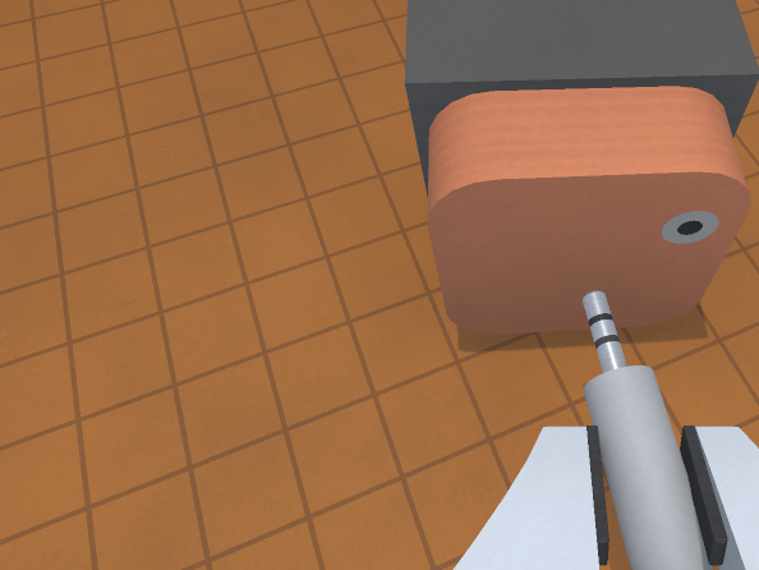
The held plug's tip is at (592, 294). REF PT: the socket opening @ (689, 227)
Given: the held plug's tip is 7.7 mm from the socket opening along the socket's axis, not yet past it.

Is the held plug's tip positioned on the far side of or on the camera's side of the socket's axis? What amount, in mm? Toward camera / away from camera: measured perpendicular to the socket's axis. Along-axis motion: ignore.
Far side, 1.1 mm

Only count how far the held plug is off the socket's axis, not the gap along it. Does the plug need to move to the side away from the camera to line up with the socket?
No

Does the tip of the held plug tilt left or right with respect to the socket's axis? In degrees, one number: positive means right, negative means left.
-7.9

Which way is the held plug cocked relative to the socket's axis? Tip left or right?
Left

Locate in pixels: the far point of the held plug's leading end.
(594, 297)

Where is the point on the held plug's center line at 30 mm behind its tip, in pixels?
(652, 496)

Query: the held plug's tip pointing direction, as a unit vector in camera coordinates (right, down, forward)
[-0.22, -0.85, 0.47]

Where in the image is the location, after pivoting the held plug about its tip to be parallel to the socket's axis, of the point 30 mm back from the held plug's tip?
(620, 502)

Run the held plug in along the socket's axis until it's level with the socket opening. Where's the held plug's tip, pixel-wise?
(587, 250)
